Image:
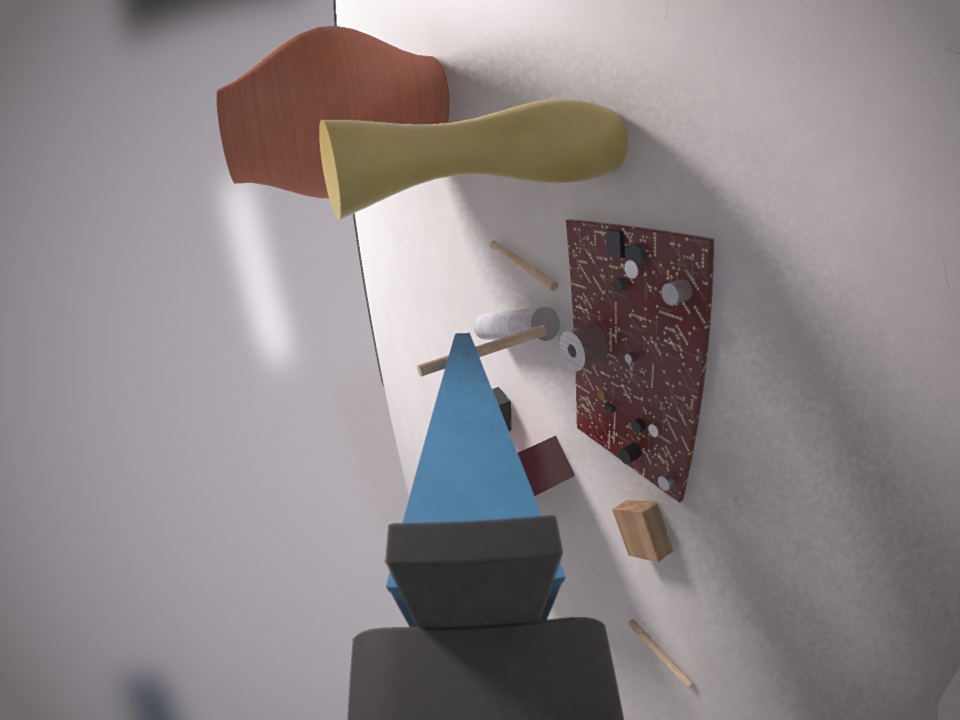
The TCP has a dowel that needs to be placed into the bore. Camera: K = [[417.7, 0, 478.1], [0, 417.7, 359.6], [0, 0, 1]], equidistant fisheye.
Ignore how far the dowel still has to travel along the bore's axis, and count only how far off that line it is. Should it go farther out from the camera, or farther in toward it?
Farther in toward the camera, 13 mm.

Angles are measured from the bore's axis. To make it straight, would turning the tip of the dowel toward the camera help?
Yes

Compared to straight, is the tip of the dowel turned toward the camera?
No

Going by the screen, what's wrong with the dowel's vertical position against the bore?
It's high
